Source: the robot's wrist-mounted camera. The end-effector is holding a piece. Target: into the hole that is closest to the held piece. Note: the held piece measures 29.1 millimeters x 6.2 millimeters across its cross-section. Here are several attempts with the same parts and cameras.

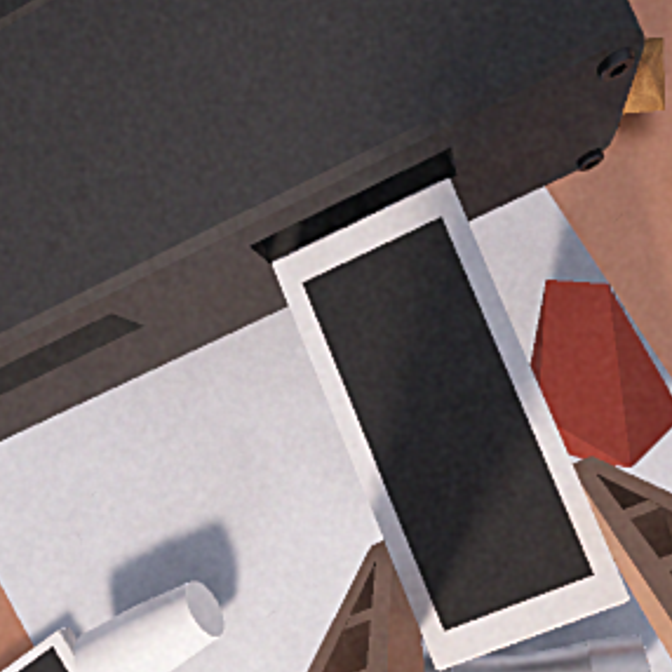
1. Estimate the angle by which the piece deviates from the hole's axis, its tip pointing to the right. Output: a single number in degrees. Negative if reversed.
0

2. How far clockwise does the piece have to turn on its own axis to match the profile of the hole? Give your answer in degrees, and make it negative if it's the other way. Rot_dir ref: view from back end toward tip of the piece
0

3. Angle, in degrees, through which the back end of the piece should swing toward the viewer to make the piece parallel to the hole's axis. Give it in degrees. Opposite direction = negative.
0

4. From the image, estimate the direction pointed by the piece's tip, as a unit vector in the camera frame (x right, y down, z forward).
[-0.38, -0.92, 0.07]

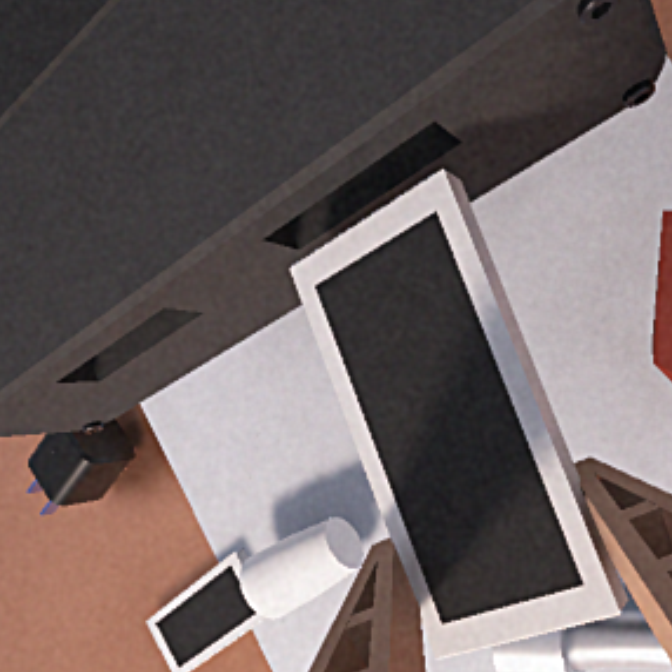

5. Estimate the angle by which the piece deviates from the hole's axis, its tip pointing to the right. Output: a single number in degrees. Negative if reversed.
0

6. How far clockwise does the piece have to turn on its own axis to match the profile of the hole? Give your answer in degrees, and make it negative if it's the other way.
0

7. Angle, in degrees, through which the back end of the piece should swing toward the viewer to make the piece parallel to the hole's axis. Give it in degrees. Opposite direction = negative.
0

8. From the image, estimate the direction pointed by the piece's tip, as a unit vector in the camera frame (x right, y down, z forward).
[-0.35, -0.93, 0.08]

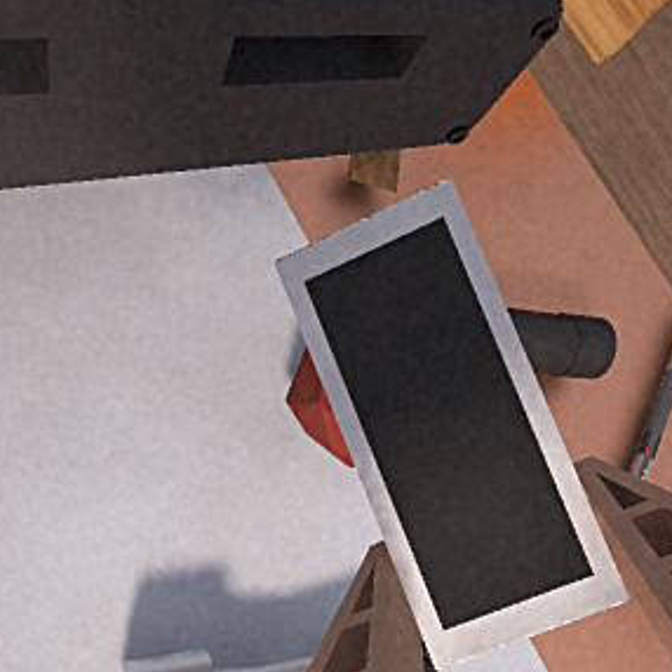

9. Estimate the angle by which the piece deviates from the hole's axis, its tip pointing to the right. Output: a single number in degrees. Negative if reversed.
-1

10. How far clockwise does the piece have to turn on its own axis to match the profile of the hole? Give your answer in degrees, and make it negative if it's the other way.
37

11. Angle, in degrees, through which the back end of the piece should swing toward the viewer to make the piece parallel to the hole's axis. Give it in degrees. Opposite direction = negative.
-2

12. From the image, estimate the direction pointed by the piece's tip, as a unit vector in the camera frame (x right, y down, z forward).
[-0.37, -0.92, 0.08]

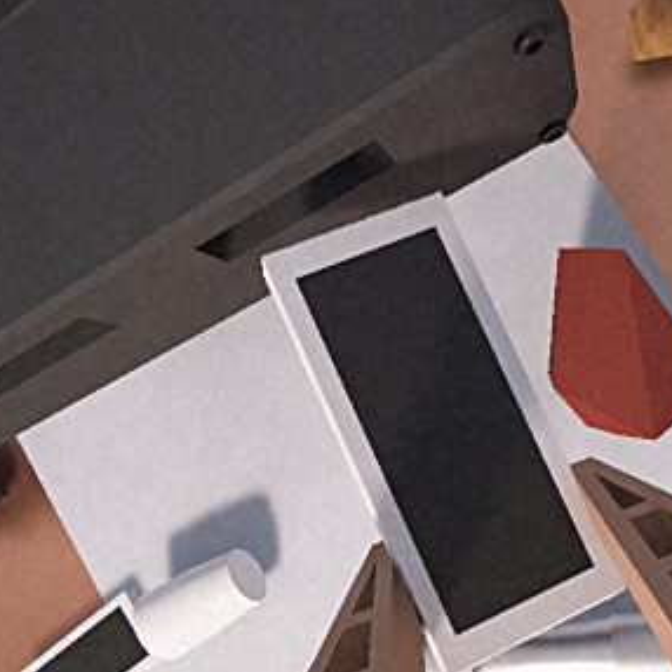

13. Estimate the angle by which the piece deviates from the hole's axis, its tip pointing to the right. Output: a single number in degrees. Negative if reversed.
-2

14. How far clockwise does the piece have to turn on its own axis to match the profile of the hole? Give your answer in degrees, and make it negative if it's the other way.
-28

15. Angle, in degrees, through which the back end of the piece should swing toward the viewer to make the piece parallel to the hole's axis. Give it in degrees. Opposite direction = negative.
0

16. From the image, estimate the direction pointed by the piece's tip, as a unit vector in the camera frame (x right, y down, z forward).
[-0.41, -0.91, 0.07]

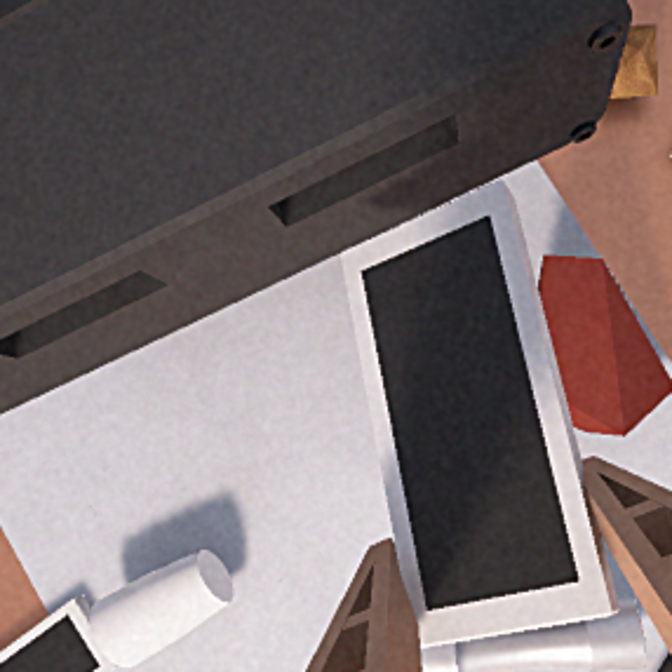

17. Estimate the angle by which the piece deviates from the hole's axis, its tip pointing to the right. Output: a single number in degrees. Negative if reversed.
10

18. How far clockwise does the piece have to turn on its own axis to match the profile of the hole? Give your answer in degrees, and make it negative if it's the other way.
15

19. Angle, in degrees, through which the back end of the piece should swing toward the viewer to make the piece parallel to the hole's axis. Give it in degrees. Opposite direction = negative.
-11

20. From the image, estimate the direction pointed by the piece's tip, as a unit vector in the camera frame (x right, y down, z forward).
[-0.18, -0.96, 0.22]

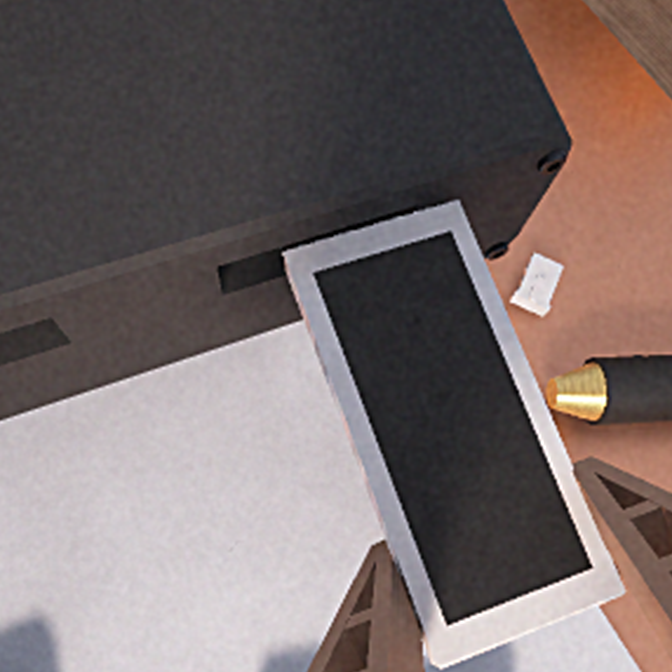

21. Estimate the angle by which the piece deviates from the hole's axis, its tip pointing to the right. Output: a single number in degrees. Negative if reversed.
2

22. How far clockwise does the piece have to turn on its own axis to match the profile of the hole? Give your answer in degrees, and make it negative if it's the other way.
4

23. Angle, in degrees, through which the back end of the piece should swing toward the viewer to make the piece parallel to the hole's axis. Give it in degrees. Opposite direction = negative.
-3

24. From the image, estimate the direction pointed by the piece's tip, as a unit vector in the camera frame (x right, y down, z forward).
[-0.35, -0.92, 0.17]

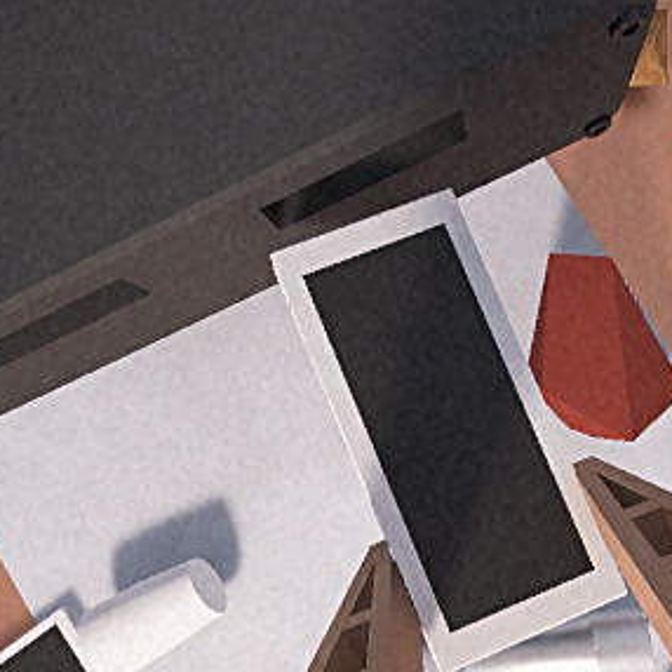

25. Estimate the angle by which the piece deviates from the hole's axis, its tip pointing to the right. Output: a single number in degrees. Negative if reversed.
0

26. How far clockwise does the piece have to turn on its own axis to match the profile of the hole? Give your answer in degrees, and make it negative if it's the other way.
-15

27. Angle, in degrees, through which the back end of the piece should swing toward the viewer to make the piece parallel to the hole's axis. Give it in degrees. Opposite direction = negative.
-2

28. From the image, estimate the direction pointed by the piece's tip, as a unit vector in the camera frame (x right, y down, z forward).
[-0.38, -0.92, 0.08]

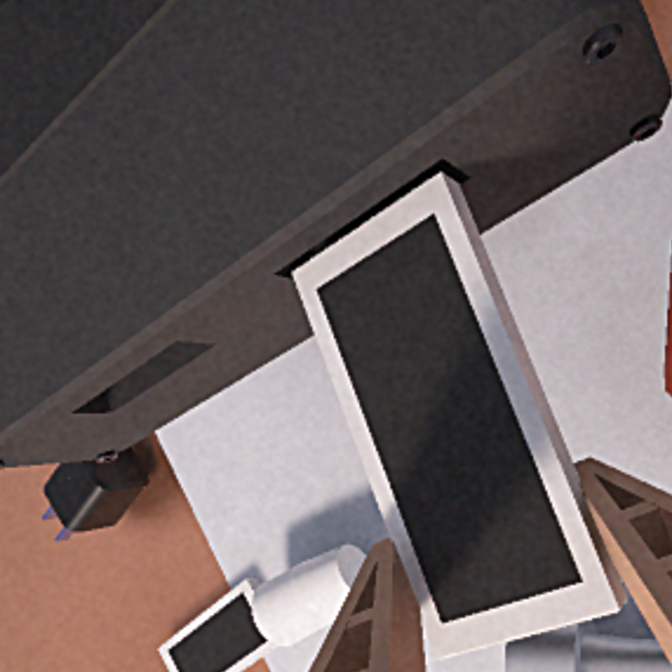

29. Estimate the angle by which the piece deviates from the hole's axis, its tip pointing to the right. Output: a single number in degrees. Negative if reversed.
0

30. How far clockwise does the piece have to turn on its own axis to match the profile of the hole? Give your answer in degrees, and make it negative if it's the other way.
0

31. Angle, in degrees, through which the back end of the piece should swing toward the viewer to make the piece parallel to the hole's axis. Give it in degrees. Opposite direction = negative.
0

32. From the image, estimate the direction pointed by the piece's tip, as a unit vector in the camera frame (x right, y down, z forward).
[-0.35, -0.93, 0.12]
